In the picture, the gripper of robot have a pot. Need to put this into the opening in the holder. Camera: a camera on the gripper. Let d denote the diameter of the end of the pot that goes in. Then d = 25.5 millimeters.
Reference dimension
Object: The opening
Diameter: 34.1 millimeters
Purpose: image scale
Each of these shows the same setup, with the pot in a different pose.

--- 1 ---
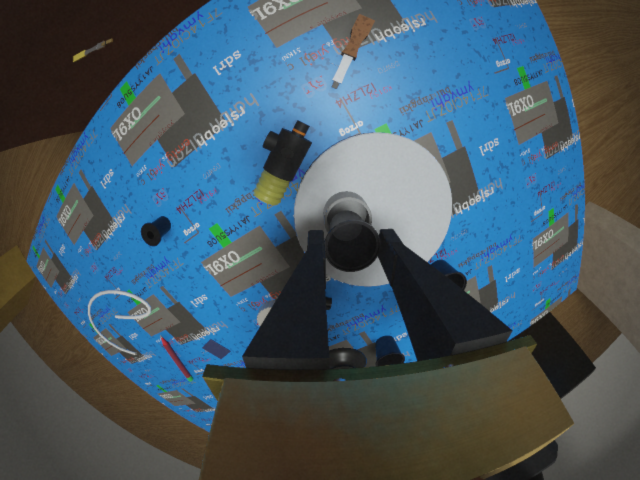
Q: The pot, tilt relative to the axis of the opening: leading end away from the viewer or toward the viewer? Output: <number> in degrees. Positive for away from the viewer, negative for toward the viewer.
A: 0

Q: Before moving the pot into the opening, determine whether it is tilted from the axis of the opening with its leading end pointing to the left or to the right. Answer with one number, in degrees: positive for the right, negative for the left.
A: 0

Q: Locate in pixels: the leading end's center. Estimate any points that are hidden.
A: (346, 226)

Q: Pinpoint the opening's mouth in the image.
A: (348, 220)

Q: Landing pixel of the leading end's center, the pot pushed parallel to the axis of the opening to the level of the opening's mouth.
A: (345, 222)

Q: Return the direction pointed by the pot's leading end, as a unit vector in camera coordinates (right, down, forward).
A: [-0.02, -0.44, 0.90]

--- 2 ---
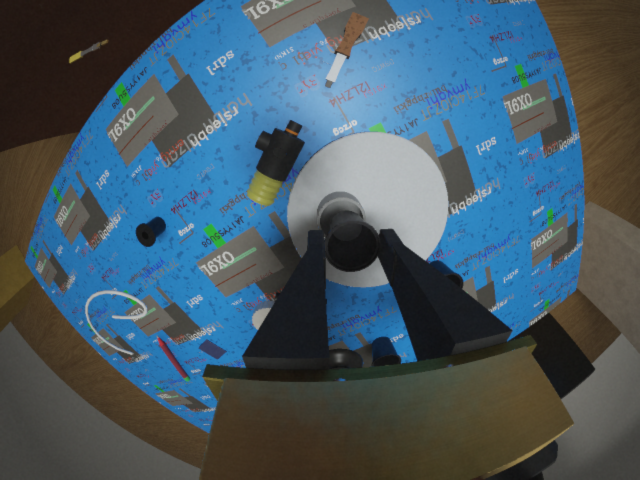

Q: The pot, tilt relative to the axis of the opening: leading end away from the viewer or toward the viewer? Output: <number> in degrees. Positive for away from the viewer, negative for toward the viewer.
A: 0

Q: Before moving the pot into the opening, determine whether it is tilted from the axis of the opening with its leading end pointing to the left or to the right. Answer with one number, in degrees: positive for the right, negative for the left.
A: 0

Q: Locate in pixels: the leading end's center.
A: (346, 226)

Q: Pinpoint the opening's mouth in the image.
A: (341, 221)

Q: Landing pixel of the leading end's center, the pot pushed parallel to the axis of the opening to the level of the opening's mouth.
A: (345, 223)

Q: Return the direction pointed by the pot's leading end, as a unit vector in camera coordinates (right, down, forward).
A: [-0.02, -0.44, 0.90]
